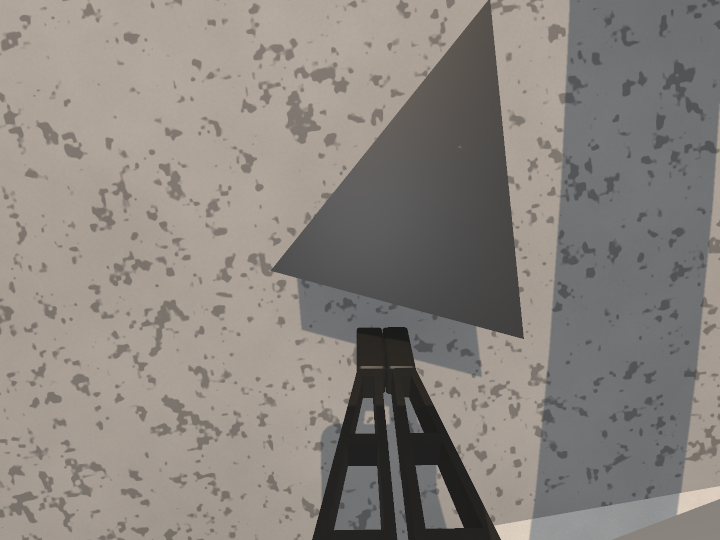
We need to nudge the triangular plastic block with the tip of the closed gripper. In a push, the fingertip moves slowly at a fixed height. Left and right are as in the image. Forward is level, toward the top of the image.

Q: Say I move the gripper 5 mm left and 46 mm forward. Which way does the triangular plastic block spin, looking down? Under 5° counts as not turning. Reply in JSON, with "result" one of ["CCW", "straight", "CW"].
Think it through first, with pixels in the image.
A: The push goes from (381, 339) to (368, 217).
In the image, it goes mostly up.
The center of mass is at (414, 212). Projected to the push's height, it's at (407, 213).
The push's line passes left of the center of mass.
Pushing up, left of the center of mass, turns it clockwise.
Answer: {"result": "CW"}

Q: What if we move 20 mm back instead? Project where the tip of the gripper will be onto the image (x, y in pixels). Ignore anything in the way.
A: (381, 390)
